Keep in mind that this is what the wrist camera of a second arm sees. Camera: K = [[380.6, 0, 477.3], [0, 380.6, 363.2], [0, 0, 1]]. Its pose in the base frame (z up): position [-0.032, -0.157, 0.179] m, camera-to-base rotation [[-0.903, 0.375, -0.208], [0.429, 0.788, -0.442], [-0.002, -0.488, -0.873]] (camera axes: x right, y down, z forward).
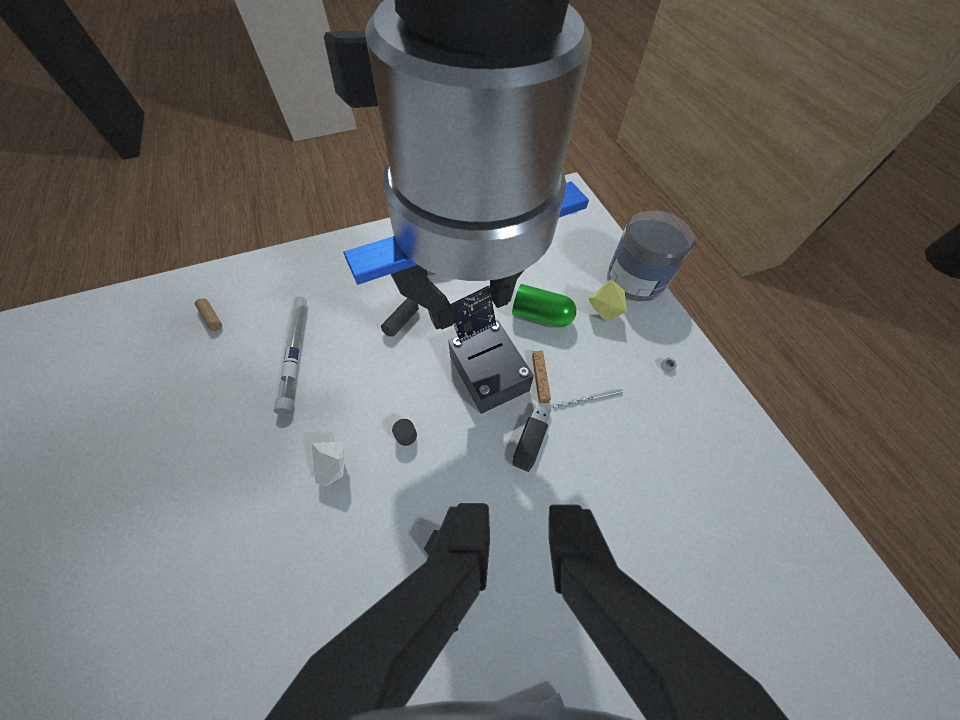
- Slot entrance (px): [485, 351]
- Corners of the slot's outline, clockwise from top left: [467, 357], [501, 342], [503, 345], [468, 360]

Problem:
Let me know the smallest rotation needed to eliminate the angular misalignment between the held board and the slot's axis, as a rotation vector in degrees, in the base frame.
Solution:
[-3, -8, 0]
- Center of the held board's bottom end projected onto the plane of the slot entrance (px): [478, 352]
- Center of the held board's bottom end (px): [478, 333]
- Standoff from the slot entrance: 26.0 mm

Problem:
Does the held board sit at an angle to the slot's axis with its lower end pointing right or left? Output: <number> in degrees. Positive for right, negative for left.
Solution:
8

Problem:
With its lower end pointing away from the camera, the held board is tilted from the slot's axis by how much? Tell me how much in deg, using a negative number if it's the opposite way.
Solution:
1

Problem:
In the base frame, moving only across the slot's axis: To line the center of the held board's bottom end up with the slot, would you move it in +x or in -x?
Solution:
-x

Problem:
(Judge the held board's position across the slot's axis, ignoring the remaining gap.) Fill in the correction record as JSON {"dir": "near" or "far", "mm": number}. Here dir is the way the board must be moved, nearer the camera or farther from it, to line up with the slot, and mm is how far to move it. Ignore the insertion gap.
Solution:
{"dir": "far", "mm": 1.3}

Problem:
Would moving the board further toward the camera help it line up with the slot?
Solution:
No

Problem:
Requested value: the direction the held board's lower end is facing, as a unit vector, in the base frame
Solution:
[-0.14, 0.05, -0.99]
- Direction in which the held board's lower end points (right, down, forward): [0.15, 0.47, 0.87]
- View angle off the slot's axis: 31°

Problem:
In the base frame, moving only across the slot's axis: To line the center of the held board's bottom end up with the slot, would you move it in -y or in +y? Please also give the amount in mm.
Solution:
+y, 1.2 mm
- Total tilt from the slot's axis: 8°
